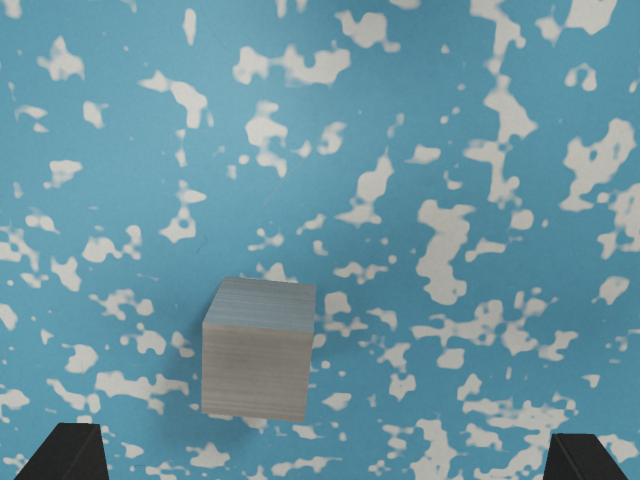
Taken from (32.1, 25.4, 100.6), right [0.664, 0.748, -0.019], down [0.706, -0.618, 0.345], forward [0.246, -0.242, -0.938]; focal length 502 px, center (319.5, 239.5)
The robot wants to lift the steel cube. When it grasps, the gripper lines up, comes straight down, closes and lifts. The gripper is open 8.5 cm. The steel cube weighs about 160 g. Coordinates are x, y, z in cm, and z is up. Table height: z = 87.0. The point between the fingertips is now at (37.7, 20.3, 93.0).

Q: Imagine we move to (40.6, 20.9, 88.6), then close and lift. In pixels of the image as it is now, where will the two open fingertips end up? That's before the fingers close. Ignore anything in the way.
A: (260, 399) and (556, 405)

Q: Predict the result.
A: A finger hits the steel cube on the way in.

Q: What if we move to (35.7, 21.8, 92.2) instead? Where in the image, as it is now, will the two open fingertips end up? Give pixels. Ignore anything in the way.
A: (90, 331) and (533, 339)
